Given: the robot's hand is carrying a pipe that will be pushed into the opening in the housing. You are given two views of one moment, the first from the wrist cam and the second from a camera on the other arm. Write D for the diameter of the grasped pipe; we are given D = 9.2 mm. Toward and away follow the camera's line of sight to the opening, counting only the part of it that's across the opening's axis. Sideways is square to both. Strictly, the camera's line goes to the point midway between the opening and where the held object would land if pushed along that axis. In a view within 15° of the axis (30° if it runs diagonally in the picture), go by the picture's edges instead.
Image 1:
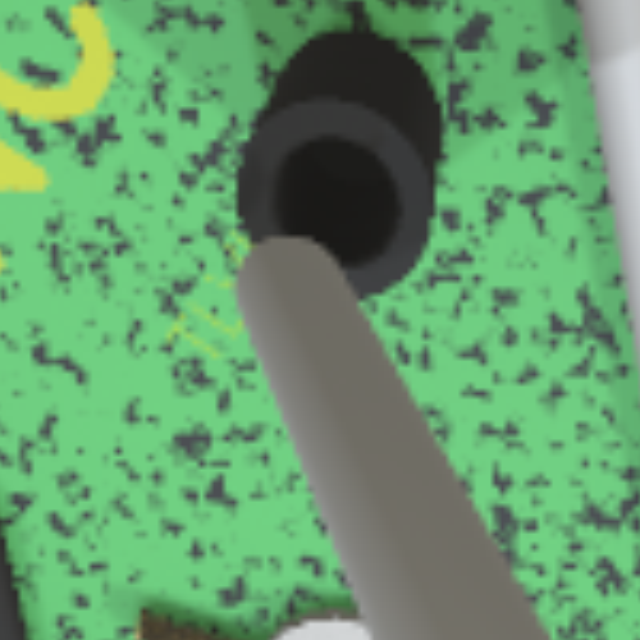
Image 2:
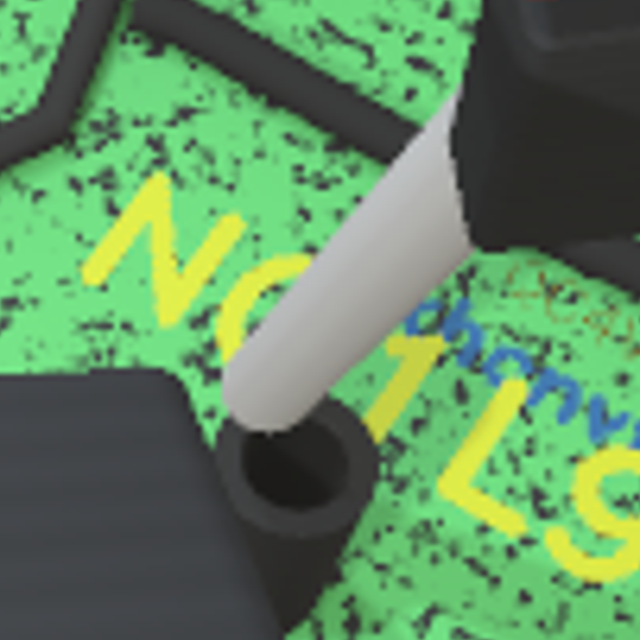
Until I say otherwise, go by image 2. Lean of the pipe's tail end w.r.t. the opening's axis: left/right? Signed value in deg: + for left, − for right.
-6
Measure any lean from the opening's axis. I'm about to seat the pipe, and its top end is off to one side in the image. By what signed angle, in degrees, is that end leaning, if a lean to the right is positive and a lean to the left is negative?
6°
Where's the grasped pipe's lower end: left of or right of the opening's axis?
Left
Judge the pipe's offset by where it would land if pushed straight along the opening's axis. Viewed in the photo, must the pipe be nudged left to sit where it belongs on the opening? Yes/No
No
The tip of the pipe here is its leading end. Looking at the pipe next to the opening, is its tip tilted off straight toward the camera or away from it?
Its tip is tilted off away from the camera.
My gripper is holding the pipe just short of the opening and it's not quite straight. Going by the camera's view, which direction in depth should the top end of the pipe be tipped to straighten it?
Away from the camera
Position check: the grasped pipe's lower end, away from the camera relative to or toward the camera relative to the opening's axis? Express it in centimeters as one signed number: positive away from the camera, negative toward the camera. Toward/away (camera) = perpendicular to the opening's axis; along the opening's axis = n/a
+0.10
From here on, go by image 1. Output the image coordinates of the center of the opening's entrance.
(335,203)
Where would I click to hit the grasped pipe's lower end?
(290,291)
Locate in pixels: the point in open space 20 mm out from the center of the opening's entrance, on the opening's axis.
(316,272)
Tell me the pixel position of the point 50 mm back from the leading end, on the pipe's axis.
(399,518)
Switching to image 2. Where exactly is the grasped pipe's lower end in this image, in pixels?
(267,387)
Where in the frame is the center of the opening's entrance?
(296,460)
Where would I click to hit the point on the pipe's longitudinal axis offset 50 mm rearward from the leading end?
(395,249)
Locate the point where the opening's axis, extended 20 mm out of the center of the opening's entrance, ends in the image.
(335,373)
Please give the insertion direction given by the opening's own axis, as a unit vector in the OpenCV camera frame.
[0.02, 0.38, 0.93]
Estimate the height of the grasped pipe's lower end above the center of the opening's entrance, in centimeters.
1.03 cm
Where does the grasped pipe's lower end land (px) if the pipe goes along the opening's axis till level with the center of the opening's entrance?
(249,431)
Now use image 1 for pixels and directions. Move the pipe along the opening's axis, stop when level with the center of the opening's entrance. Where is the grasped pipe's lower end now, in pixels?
(301,255)
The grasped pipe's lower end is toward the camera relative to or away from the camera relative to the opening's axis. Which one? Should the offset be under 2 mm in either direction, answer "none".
Away
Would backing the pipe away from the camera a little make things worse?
Yes
